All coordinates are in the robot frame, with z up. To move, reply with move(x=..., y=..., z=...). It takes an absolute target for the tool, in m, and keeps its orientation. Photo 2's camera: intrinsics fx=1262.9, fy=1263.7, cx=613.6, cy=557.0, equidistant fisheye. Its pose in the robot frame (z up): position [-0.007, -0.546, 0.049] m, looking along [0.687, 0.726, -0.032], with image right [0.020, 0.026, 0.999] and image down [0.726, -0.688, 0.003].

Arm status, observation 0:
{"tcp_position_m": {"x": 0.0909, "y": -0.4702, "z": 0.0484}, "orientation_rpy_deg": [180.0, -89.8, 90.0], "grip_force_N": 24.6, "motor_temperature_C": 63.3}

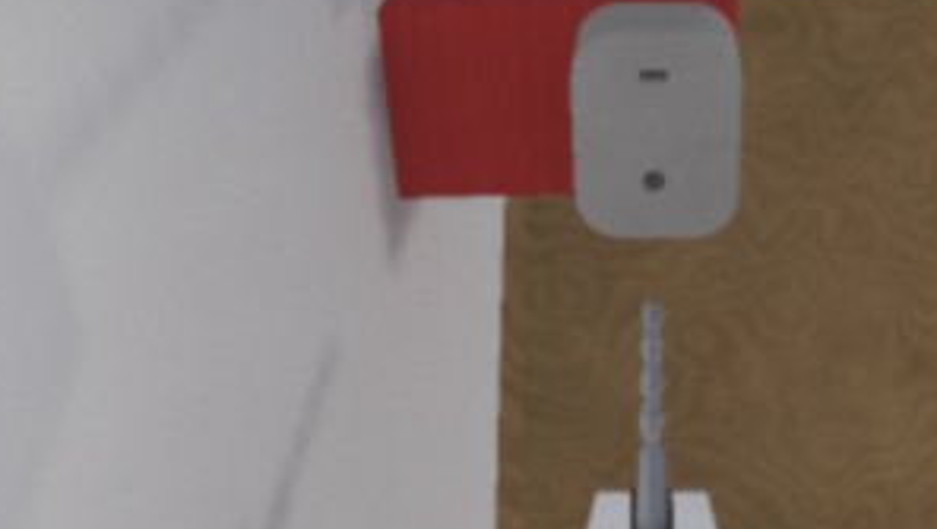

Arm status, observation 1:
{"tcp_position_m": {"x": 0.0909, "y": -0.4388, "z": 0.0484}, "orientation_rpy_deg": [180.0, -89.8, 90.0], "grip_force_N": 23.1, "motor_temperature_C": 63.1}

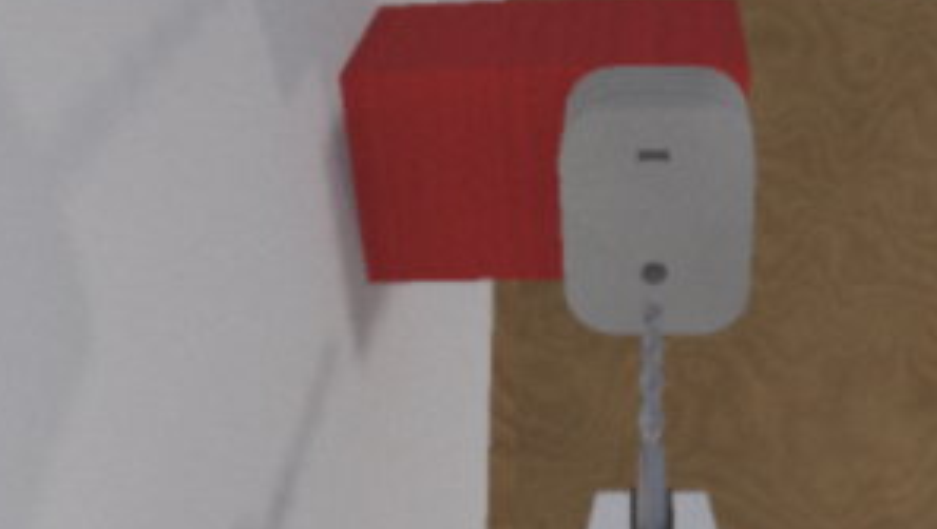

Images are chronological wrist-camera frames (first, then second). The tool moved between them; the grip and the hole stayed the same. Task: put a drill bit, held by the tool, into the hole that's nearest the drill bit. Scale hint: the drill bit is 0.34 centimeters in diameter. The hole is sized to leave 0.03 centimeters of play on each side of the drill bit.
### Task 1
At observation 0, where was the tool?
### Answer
{"x": 0.0909, "y": -0.4702, "z": 0.0484}
